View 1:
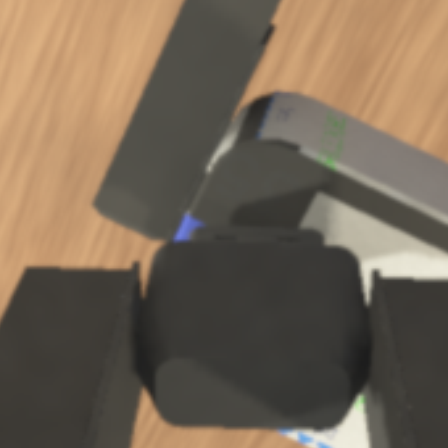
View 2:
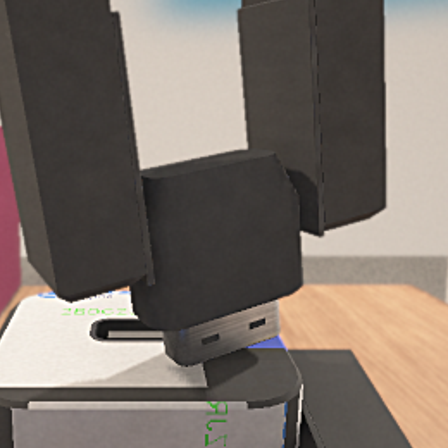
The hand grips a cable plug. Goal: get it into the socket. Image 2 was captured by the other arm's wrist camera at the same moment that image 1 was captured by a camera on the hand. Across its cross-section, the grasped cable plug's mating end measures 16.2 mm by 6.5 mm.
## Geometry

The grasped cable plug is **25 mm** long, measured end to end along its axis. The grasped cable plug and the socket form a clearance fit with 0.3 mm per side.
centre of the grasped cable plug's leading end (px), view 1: [256, 249]
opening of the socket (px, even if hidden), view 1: [306, 322]
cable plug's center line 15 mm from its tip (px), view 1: [254, 327]
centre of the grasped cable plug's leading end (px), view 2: [223, 342]
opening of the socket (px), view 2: [151, 329]
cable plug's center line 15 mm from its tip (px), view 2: [213, 239]
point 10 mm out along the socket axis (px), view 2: [151, 265]
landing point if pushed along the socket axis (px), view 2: [223, 350]
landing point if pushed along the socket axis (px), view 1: [258, 244]
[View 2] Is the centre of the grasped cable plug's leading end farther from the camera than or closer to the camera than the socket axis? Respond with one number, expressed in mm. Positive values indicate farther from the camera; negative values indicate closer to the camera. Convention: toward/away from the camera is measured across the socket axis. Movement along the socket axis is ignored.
-6.0
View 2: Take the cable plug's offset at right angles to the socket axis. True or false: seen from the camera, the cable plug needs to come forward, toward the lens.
False
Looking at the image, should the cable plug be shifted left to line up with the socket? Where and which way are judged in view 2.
Yes
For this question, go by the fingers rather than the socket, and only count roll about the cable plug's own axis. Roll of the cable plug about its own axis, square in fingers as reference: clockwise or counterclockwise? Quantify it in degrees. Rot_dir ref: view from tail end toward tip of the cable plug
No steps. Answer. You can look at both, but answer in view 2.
0°
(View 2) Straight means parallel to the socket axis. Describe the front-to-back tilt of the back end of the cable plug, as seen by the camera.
Leaning toward the camera
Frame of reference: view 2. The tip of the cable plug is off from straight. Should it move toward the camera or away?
toward
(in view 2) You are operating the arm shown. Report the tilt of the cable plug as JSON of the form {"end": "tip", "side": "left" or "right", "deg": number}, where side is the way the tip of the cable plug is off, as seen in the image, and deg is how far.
{"end": "tip", "side": "right", "deg": 7}
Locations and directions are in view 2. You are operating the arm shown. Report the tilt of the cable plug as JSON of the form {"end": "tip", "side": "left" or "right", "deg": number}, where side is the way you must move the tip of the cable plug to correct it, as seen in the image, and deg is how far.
{"end": "tip", "side": "left", "deg": 7}
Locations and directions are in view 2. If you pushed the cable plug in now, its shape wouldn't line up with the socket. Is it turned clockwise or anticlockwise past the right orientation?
It's turned anticlockwise past it.
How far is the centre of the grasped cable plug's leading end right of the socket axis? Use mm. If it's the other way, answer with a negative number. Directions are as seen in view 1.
-7.7
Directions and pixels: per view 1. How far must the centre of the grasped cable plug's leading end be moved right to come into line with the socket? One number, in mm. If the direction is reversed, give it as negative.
7.7
